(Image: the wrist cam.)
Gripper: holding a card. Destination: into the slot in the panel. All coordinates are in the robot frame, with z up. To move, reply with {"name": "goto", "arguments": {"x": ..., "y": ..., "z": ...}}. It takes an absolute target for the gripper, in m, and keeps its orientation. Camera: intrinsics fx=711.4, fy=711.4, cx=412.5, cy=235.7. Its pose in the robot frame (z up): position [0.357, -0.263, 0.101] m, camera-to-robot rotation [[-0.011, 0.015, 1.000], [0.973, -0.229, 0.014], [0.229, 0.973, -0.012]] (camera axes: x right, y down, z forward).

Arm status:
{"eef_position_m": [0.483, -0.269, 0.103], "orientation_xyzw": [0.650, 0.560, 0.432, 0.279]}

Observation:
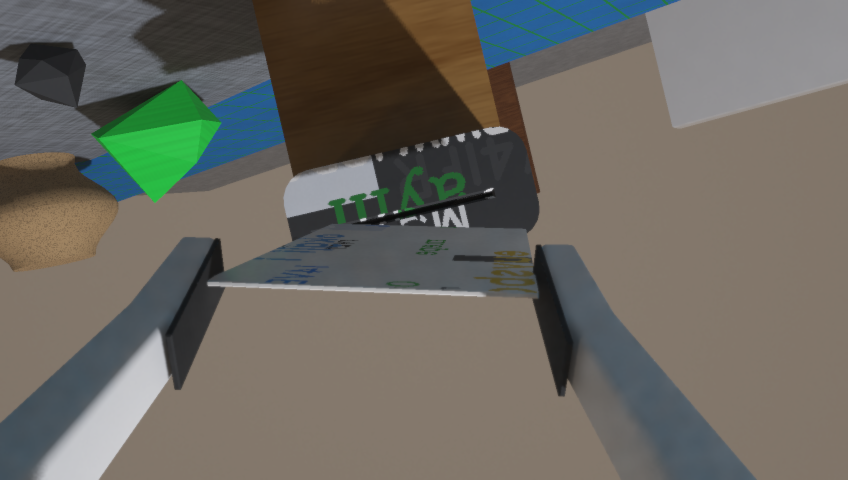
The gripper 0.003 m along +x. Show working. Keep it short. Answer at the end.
Now at [0.483, -0.269, 0.103]
Move by [0.003, 0.000, 0.000]
x: 0.483 + 0.003 = 0.486
y: -0.269 + 0.000 = -0.269
z: 0.103 + 0.000 = 0.103
Final answer: {"name": "goto", "arguments": {"x": 0.486, "y": -0.269, "z": 0.103}}
